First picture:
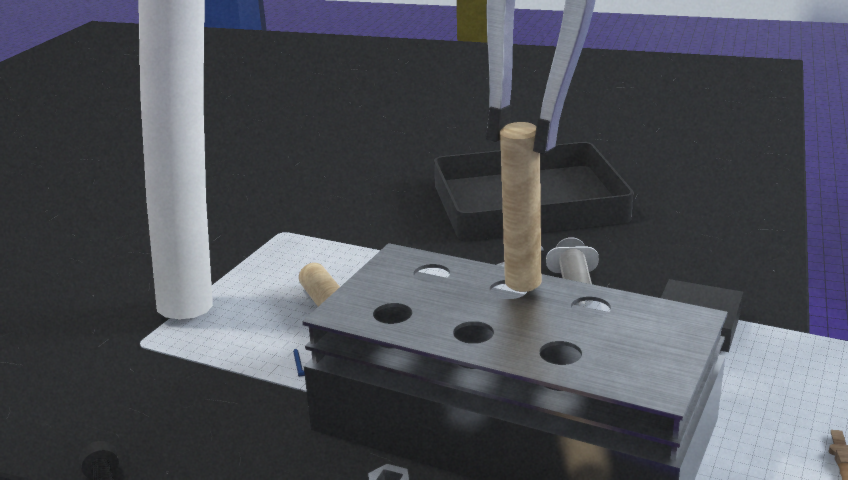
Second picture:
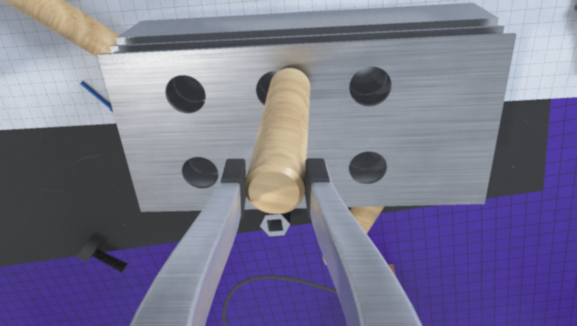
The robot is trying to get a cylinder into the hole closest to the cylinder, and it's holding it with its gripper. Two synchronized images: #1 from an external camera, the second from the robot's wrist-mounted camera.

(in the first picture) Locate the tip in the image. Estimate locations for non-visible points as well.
(523, 283)
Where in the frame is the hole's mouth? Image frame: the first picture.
(508, 289)
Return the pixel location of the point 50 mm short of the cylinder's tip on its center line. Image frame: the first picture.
(521, 217)
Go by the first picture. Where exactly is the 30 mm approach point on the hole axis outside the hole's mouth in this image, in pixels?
(508, 249)
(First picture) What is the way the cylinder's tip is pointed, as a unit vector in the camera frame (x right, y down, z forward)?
[0.07, 0.87, 0.49]
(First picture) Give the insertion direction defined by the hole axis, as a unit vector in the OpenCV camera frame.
[0.04, 0.88, 0.47]
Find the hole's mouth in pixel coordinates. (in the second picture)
(276, 90)
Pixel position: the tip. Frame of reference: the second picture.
(290, 86)
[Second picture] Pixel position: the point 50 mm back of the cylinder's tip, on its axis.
(284, 123)
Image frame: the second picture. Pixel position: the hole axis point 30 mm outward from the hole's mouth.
(272, 110)
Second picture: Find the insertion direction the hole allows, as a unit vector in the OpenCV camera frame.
[0.05, -0.50, 0.86]
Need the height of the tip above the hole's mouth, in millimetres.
4 mm
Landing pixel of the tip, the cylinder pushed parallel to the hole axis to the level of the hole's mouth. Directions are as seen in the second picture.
(290, 84)
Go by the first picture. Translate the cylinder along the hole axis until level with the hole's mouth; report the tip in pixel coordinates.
(523, 289)
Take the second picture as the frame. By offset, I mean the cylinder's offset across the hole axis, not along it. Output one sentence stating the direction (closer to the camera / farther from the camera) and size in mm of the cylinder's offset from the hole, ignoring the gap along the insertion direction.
The cylinder is 6 mm closer to the camera.
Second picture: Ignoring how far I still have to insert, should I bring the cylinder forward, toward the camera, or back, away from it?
I should bring it back.
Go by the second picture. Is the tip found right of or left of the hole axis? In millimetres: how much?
right, 8 mm
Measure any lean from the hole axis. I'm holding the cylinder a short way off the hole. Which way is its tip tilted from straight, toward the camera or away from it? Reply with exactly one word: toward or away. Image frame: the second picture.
toward
